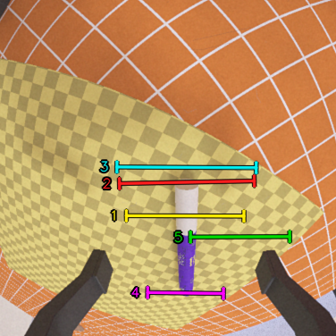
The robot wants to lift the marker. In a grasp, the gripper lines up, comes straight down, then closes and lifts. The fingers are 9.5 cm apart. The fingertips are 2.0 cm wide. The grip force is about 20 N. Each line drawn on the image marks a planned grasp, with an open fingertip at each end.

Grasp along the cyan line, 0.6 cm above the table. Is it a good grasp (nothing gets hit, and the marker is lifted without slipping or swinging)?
No.
